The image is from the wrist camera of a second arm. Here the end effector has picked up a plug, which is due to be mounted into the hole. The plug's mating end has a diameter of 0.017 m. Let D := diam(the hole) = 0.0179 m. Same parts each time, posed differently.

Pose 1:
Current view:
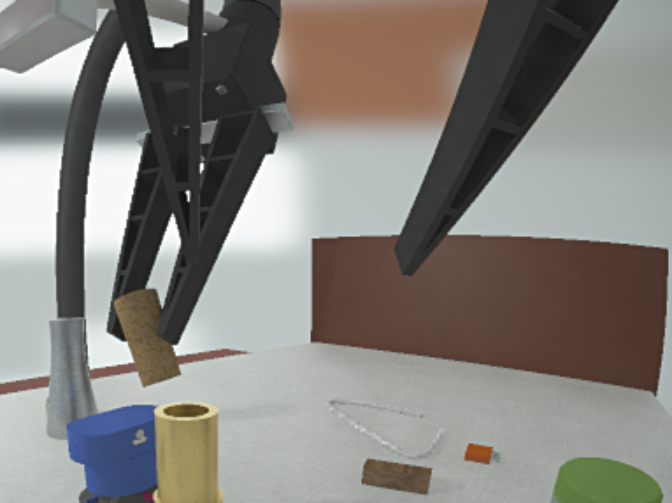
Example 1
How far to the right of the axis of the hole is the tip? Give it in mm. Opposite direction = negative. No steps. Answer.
-8.9

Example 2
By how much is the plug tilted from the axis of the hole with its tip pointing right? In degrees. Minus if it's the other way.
+17

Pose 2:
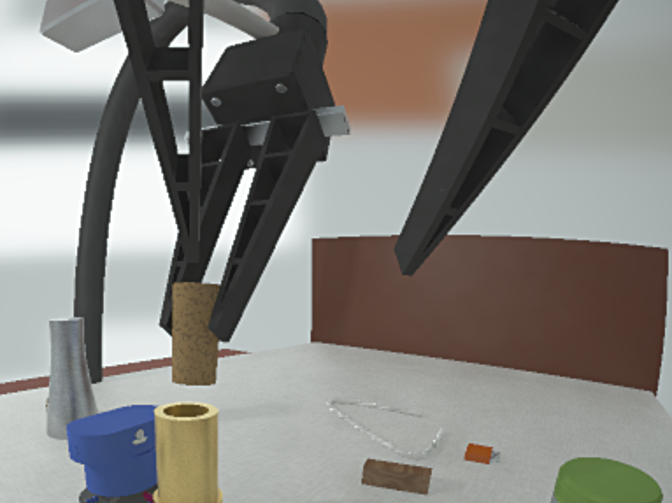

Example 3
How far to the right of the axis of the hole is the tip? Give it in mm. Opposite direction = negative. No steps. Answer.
+3.2

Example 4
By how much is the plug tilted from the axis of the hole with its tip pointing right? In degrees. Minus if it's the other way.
-3

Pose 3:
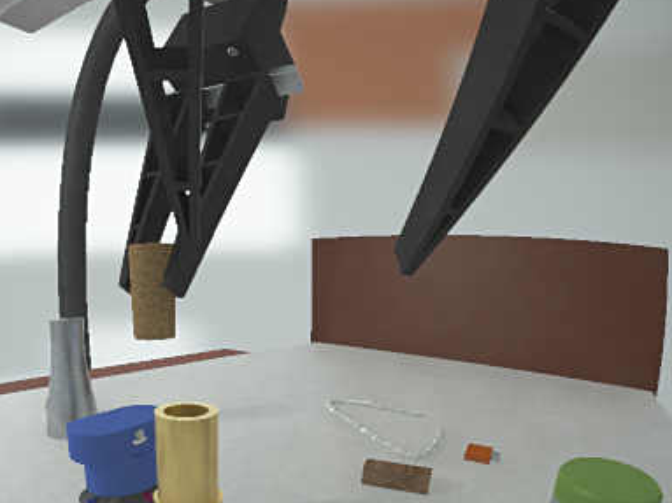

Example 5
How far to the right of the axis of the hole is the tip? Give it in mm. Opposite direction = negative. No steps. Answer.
-11.3

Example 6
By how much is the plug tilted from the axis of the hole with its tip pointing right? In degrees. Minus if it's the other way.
0

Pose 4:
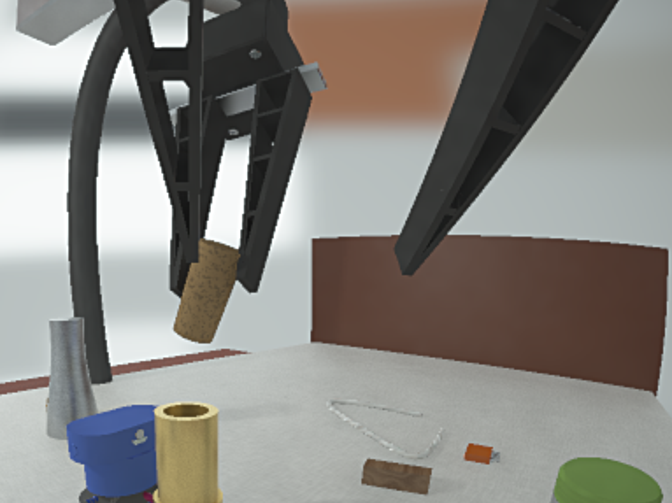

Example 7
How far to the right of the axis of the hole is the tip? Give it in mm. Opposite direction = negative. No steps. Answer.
+3.1

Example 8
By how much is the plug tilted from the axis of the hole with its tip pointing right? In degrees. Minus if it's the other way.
-18

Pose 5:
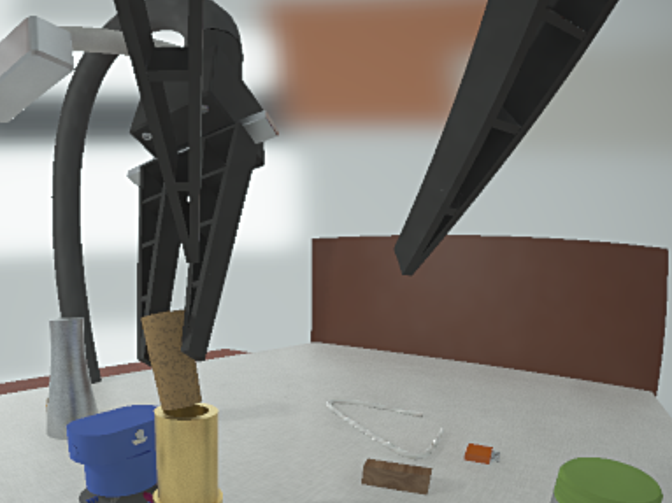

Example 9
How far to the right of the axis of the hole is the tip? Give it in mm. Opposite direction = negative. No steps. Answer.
-1.5

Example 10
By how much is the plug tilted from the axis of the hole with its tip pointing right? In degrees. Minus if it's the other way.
+10
